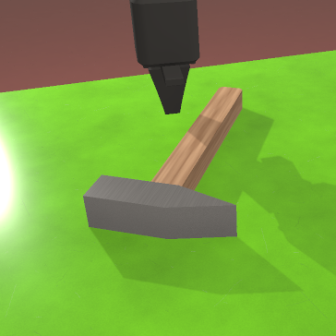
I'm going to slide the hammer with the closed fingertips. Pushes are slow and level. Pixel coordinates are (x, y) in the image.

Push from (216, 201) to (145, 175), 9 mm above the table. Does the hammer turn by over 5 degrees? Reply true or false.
true
